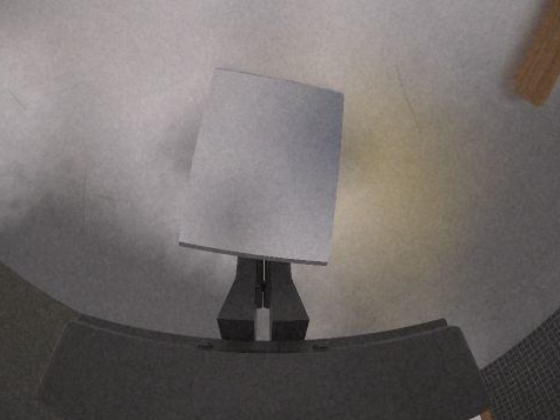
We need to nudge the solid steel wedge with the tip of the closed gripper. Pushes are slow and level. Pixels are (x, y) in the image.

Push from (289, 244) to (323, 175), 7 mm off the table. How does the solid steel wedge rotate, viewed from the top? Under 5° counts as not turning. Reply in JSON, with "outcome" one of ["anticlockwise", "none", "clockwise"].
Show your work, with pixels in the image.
In the image, it goes mostly up.
The center of mass is at (264, 171). Projected to the push's height, it's at (264, 162).
The push's line passes right of the center of mass.
Pushing up, right of the center of mass, turns it counterclockwise.
Answer: {"outcome": "anticlockwise"}
